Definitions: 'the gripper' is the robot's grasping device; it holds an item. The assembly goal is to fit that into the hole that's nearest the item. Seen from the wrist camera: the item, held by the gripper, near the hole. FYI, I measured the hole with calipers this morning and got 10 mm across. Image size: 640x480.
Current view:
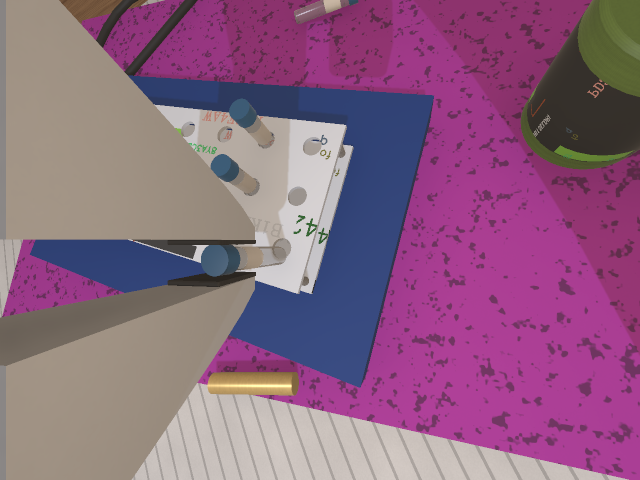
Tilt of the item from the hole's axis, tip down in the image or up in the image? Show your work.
Tip at (279, 255)
30 mm back along its center line: (244, 258)
If it were straight, that would be at (246, 245)
The difference has a component of 12.8 px down in the image
At about 2.69 px/mm, that's 12.8 / 2.69 = 4.8 mm
Its rear end leans asin(4.8 / 30) = 9° that way, so its tip points up in the image
Answer: up

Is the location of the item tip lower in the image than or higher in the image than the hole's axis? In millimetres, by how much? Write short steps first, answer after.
Tip at (279, 255), hole at (281, 248)
Gap along the axis ≈ 2.2 mm
Pushed straight in, it lands at (280, 256)
Its miss has a component of 7.7 px down in the image
Scale that way ≈ 2.08 px/mm
Offset = 7.7 / 2.08 = 3.7 mm
Answer: lower, 3.7 mm

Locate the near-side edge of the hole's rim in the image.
(290, 251)

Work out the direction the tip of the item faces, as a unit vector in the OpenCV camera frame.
[0.29, 0.02, 0.96]

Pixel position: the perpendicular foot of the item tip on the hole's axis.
(279, 247)
